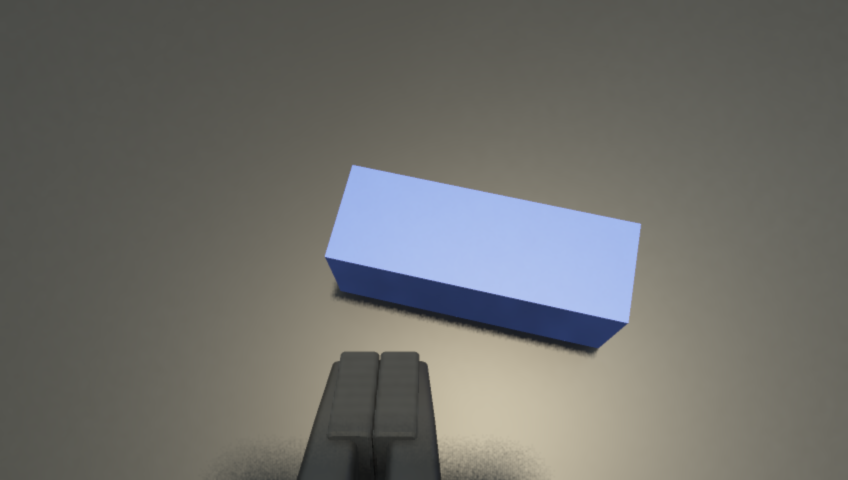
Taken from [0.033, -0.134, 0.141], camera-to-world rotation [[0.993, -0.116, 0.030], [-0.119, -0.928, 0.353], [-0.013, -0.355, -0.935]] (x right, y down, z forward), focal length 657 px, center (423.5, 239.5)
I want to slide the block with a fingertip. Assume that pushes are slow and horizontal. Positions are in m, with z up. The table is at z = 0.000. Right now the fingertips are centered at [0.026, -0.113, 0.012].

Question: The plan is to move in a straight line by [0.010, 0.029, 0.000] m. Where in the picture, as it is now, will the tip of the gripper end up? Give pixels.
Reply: [414, 235]

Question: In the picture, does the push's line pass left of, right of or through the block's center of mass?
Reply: Left of it

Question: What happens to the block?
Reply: It slides, and turns clockwise by about 30° (seen from above).
